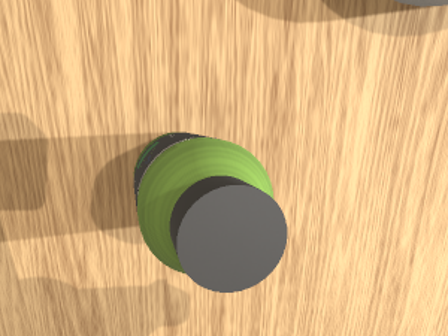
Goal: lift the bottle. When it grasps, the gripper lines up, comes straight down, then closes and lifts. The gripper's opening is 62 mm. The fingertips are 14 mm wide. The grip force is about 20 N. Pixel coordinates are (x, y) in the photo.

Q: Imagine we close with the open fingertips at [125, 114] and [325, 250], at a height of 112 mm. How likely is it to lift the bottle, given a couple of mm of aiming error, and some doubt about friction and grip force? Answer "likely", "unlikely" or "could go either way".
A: could go either way
